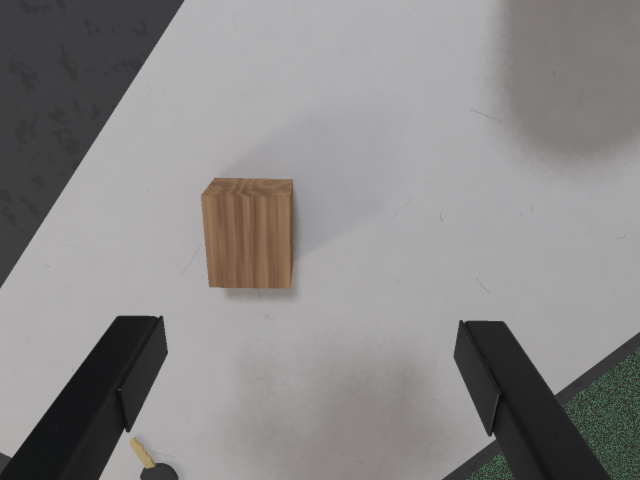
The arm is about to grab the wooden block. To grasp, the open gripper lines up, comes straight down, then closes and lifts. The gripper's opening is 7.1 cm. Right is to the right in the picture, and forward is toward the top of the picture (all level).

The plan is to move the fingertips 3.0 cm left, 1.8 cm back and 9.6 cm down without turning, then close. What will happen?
The fingers miss it, and close on air.

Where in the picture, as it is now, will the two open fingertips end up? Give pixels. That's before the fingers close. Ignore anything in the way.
(169, 243) and (325, 246)

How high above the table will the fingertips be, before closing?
3.7 cm
